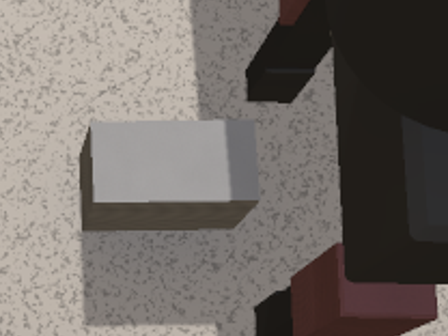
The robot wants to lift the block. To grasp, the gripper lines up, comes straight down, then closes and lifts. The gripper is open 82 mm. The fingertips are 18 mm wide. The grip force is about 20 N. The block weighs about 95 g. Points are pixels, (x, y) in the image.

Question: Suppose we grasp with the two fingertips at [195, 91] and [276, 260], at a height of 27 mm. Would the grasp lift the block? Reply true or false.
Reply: true
